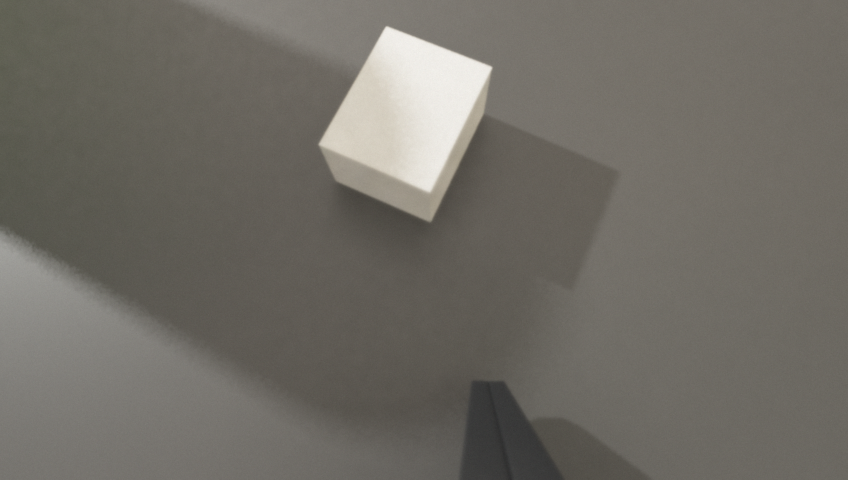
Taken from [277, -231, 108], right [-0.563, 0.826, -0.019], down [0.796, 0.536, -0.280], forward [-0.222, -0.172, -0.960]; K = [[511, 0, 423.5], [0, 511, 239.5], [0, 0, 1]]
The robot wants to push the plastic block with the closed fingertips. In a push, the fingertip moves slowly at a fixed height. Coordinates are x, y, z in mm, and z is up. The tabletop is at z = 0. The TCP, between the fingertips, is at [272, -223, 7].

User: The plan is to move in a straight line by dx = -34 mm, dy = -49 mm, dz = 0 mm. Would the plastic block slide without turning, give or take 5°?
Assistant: No

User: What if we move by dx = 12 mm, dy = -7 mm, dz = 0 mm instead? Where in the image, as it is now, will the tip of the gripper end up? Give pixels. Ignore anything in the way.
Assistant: [419, 425]

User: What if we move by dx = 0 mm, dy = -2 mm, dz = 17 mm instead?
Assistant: [484, 381]
